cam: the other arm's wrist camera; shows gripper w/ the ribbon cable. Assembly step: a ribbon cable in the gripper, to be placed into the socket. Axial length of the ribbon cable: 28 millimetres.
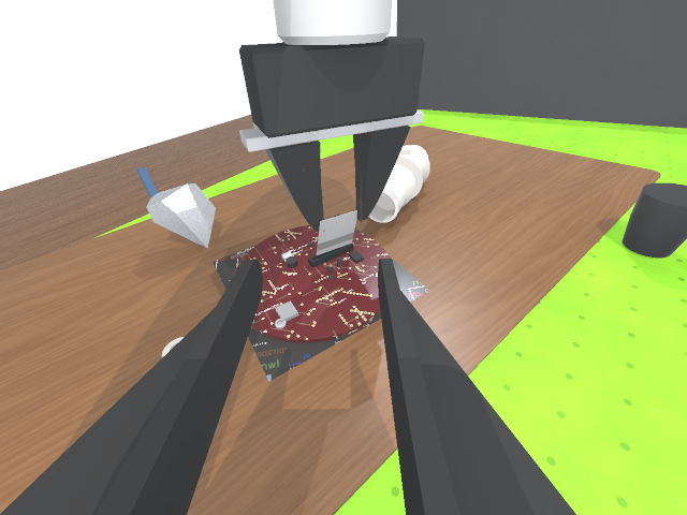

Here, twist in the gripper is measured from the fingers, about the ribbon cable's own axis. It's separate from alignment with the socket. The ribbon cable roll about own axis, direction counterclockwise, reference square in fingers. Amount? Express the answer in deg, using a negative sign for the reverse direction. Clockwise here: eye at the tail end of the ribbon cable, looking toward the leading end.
9.3
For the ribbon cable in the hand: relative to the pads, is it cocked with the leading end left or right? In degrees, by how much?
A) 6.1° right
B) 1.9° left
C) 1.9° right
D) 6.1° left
D
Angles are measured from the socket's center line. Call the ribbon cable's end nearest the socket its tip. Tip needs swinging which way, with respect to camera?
Toward the camera.
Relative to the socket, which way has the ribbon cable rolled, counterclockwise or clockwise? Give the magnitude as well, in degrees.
Counterclockwise, 2.6°
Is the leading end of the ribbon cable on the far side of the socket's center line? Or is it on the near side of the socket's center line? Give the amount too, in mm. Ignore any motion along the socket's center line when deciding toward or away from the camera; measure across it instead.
Near side, 5 mm
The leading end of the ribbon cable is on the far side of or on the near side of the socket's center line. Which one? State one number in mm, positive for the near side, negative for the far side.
5
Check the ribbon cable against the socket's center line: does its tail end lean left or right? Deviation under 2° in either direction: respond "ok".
Right
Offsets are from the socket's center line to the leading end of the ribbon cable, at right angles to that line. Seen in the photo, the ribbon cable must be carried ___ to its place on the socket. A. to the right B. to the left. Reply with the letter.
B
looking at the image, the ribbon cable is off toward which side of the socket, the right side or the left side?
the right side
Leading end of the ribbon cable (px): (334, 248)
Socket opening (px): (331, 250)
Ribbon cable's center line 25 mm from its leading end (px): (339, 219)
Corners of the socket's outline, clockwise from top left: (311, 258), (348, 242), (349, 243), (313, 259)
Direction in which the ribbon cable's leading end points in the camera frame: [-0.14, 0.72, 0.68]
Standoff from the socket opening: 5 mm
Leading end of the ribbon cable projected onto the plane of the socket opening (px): (335, 254)
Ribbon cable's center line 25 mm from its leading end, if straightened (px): (332, 218)
